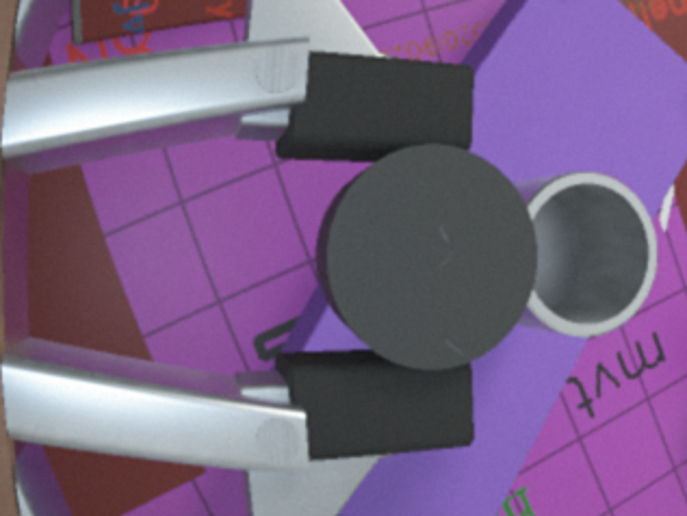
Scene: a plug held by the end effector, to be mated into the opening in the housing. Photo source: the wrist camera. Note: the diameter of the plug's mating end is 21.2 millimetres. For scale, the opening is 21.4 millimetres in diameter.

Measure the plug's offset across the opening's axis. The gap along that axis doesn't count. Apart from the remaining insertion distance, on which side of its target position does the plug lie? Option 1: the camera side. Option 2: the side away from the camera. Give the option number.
1

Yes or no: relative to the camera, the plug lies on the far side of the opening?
No
